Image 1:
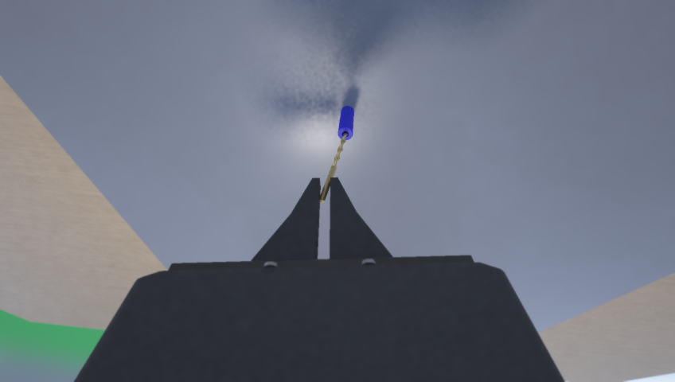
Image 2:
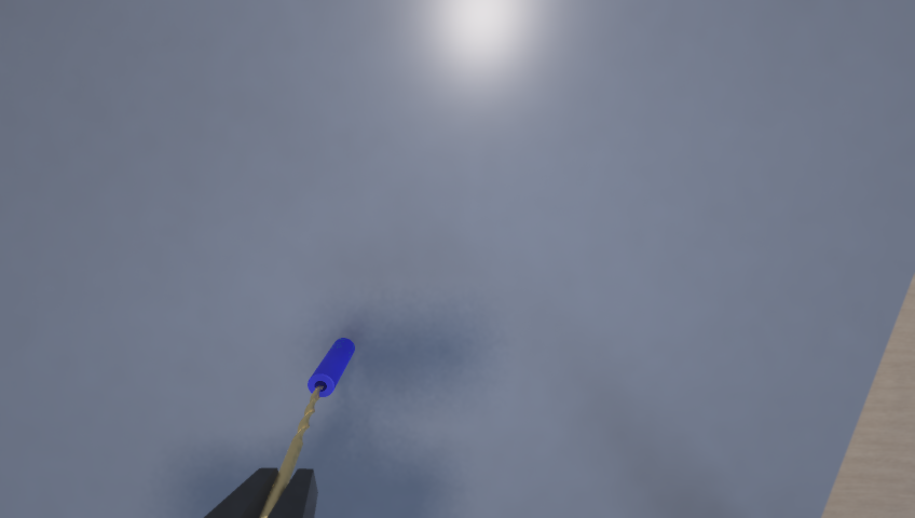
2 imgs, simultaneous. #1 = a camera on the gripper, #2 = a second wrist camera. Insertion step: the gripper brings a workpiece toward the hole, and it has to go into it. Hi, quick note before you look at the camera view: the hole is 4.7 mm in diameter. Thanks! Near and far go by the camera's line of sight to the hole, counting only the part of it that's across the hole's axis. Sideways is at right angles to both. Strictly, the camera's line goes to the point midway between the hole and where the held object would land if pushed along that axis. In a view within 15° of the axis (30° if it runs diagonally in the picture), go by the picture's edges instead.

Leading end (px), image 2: (319, 387)
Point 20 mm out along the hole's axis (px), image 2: (298, 422)
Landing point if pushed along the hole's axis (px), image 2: (319, 386)
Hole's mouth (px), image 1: (345, 134)
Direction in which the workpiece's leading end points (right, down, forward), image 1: [0.24, -0.75, 0.62]
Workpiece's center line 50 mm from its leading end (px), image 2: (278, 491)
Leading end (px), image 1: (345, 134)
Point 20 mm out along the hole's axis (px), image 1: (343, 151)
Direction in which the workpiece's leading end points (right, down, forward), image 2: [-0.20, -0.14, 0.97]
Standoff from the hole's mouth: 0.5 mm
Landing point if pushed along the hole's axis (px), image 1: (345, 133)

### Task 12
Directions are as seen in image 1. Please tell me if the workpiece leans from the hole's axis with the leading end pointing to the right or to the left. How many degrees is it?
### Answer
Right, 9 degrees

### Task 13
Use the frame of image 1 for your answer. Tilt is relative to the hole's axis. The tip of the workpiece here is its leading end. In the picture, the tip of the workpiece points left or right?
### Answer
right
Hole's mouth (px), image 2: (320, 386)

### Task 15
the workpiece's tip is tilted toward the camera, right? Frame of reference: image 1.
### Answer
yes

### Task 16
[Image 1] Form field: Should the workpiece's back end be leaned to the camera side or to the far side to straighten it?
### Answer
The back end should be leaned 6° to the camera side.

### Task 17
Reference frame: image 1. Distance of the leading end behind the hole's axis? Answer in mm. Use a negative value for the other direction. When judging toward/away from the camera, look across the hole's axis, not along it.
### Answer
-0.3
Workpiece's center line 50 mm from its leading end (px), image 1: (326, 188)

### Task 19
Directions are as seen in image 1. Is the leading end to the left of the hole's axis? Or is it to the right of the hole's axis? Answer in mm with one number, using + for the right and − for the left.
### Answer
+0.4
